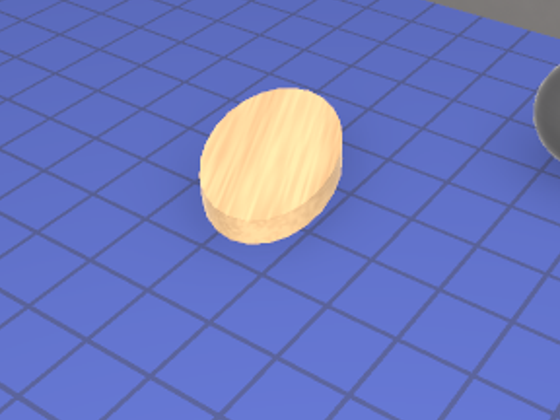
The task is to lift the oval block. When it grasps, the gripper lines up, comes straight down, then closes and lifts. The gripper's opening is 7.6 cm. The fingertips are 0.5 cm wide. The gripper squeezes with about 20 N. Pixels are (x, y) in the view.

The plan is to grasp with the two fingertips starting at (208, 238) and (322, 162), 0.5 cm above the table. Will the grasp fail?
Yes
